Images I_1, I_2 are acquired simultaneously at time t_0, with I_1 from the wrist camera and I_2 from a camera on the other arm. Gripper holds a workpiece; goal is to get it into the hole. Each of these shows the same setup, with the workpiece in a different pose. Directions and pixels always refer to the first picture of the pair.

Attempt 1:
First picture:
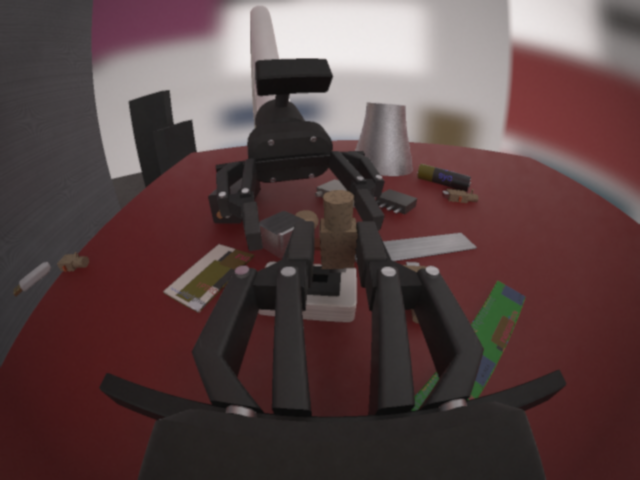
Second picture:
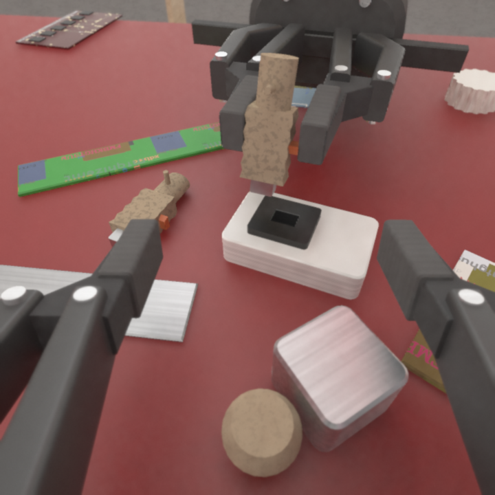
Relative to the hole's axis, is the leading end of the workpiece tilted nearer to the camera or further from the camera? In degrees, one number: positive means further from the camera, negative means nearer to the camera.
13.8
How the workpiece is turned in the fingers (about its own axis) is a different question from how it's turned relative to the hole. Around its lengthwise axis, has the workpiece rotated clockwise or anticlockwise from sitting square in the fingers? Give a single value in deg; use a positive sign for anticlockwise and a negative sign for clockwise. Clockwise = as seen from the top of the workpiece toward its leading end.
0.2

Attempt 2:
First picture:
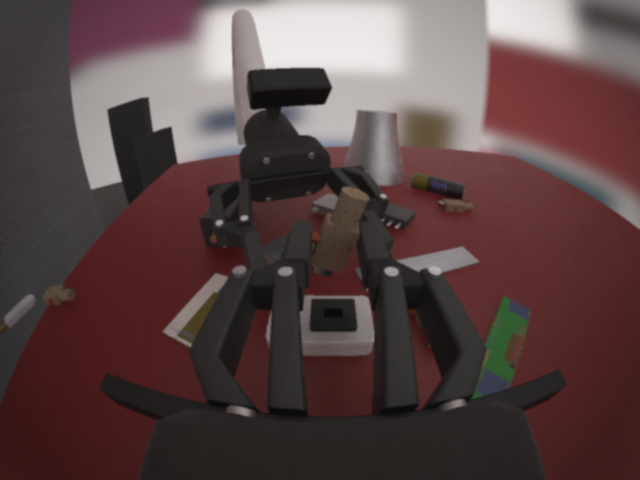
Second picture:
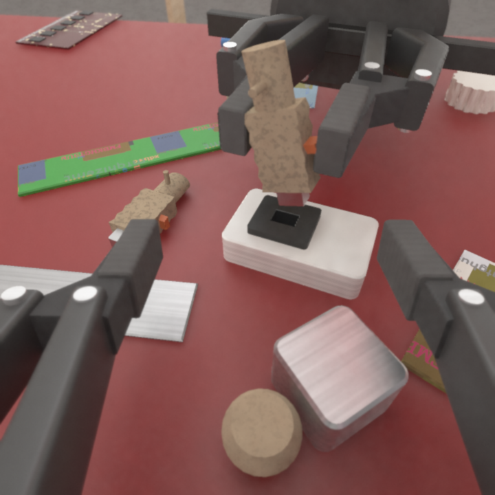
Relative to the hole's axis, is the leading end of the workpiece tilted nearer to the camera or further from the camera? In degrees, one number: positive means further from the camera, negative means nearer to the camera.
5.7
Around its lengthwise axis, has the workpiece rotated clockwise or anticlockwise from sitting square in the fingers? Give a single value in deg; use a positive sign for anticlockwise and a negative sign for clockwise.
-3.5

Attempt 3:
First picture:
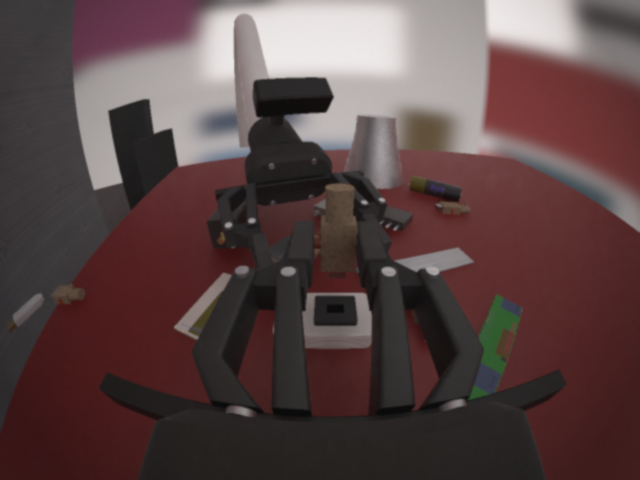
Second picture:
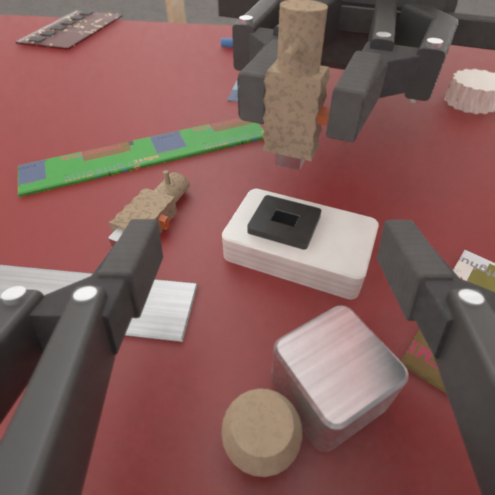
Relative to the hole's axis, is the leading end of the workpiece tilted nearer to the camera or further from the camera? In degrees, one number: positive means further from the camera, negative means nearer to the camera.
0.0
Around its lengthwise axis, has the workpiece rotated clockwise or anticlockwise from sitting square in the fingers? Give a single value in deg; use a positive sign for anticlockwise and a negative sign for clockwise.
0.0

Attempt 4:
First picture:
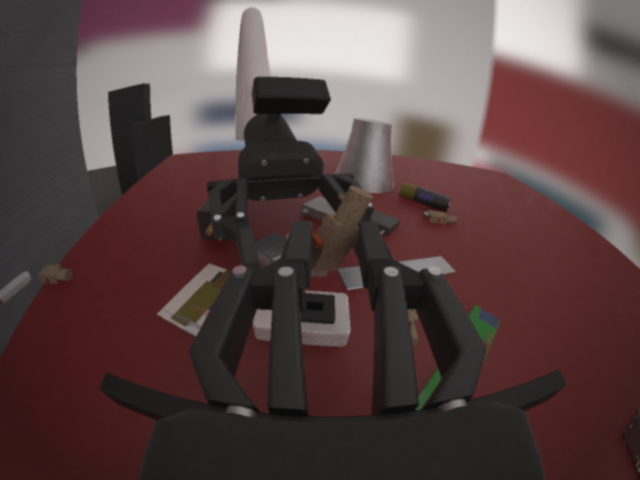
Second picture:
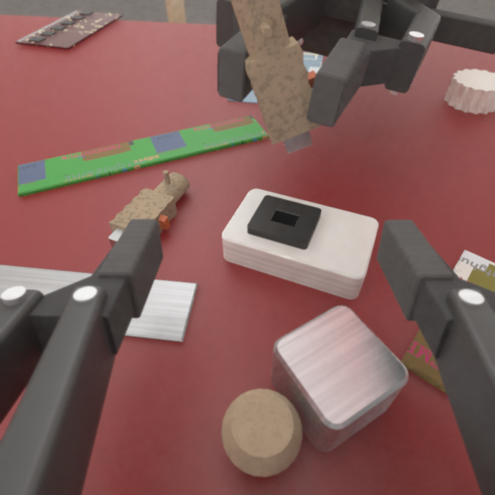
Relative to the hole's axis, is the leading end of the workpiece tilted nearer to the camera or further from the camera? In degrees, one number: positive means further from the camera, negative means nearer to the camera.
-3.7
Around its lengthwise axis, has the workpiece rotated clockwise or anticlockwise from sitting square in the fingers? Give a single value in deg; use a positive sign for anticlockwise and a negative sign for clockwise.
30.4

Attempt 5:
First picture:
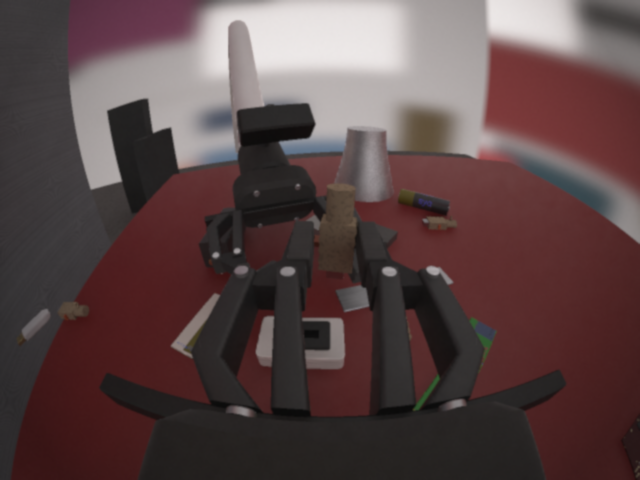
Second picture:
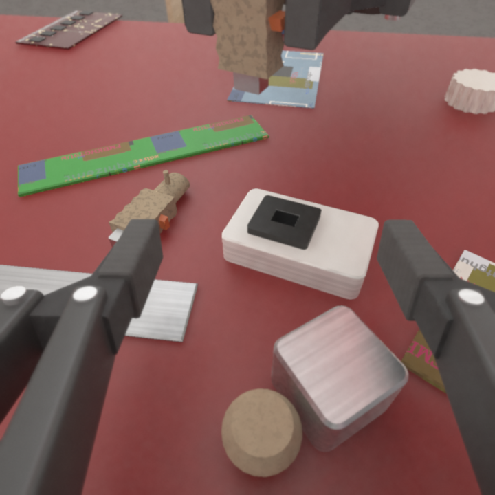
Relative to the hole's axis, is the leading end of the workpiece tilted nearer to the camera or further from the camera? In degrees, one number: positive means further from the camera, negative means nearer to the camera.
-1.2
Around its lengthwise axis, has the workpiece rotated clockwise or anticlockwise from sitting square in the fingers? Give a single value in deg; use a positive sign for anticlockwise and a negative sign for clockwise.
-8.5

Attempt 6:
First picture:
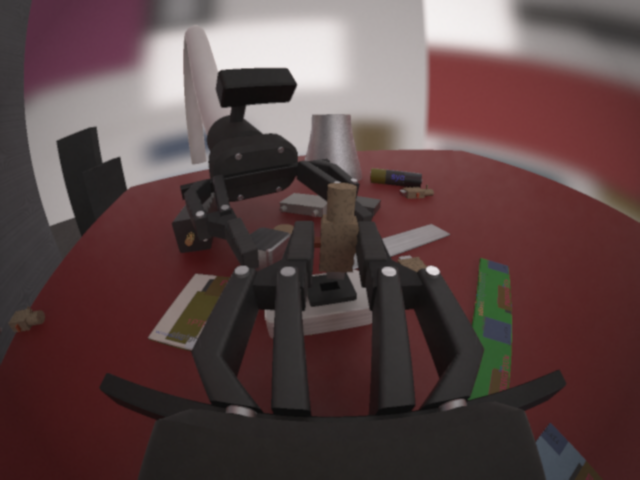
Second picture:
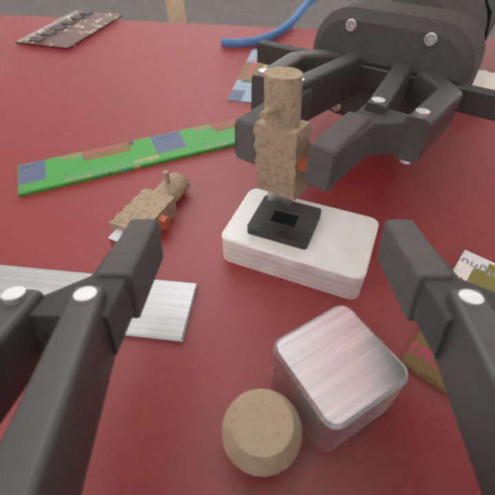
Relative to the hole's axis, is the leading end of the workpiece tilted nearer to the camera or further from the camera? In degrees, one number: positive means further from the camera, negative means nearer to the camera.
0.5
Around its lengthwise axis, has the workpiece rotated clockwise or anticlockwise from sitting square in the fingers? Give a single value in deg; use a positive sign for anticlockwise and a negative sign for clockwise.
0.0
